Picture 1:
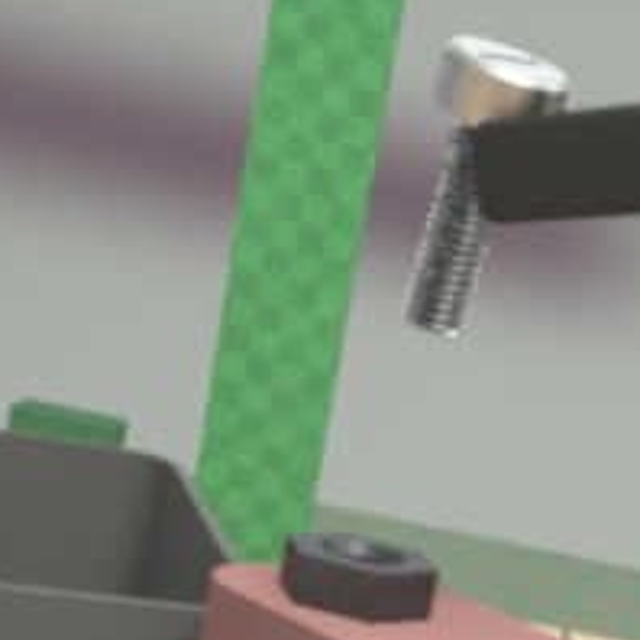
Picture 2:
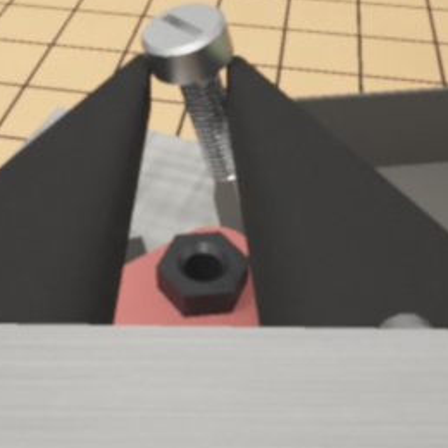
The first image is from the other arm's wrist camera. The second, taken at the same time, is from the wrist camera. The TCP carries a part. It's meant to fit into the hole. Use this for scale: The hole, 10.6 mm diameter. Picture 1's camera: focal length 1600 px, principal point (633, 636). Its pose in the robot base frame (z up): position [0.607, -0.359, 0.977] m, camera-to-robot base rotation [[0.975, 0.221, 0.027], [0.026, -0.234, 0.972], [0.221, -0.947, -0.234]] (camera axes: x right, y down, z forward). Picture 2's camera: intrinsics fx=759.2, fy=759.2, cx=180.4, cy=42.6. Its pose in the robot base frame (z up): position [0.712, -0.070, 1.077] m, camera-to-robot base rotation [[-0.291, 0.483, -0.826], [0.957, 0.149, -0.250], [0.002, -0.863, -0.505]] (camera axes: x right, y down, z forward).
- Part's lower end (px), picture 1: (431, 323)
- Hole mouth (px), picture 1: (363, 552)
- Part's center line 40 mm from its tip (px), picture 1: (506, 74)
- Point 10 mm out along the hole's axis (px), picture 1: (374, 491)
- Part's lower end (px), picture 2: (227, 167)
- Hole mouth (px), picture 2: (203, 261)
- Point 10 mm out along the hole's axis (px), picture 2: (203, 235)
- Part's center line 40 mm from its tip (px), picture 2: (184, 33)
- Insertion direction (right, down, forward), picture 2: [0.00, 0.86, 0.51]
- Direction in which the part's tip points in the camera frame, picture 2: [0.27, 0.80, 0.53]
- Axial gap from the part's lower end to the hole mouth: 37.1 mm
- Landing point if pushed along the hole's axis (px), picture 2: (223, 275)
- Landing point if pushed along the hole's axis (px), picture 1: (388, 548)

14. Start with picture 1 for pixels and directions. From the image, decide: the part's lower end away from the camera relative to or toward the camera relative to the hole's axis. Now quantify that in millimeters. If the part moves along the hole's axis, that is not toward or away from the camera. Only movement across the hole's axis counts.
Away, 5.9 mm

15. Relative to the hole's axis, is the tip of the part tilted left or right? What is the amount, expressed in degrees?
Left, 5 deg

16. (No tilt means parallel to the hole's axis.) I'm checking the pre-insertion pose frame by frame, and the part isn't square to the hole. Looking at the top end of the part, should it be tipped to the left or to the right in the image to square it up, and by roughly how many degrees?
To the left, about 5°

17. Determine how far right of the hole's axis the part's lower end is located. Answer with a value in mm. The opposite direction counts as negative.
+3.9

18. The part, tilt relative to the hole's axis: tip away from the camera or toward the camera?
Away

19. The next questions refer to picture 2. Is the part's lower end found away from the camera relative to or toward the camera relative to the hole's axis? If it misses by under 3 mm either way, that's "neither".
Toward
